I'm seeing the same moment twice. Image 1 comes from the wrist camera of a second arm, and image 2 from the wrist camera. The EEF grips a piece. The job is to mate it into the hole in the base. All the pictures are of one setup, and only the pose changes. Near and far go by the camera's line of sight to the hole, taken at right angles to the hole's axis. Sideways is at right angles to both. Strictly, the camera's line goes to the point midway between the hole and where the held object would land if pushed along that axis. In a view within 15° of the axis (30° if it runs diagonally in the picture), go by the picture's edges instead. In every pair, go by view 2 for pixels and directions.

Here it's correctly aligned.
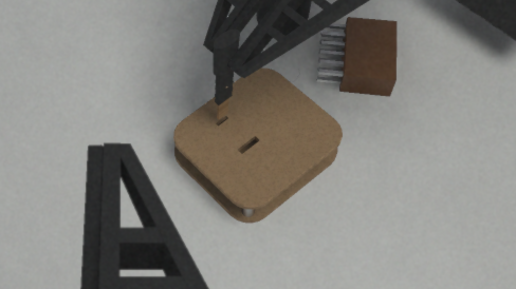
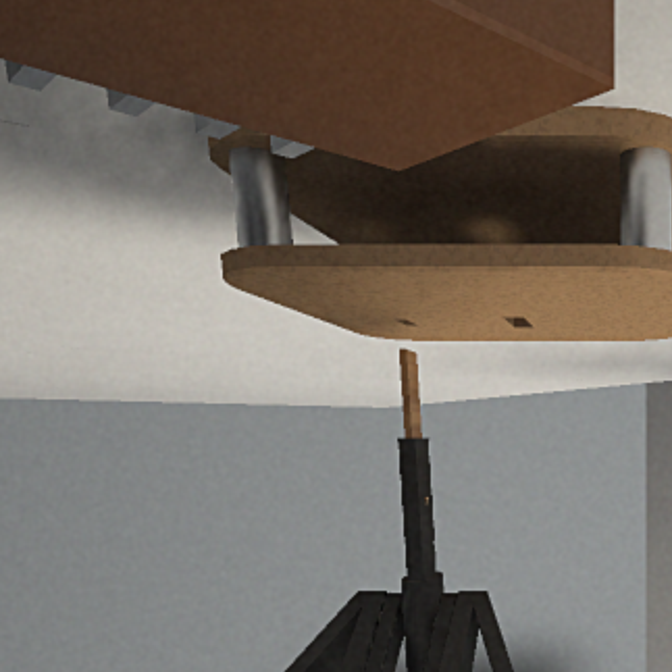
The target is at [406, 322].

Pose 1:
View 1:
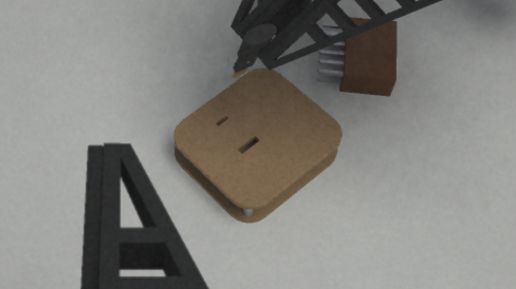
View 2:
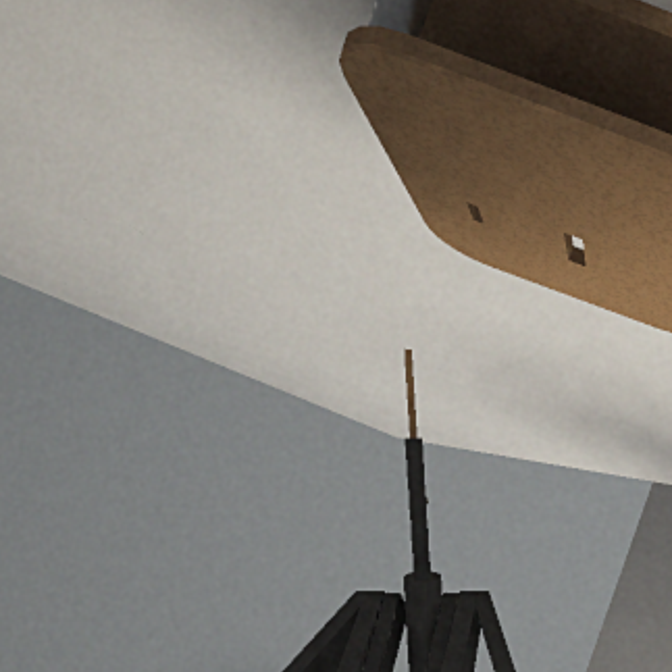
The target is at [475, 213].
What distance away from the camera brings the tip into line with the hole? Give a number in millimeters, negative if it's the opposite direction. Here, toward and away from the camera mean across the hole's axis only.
6.9
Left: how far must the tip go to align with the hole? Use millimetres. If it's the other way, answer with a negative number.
-2.6
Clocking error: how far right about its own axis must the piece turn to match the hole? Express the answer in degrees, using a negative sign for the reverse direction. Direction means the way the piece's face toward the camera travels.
-16
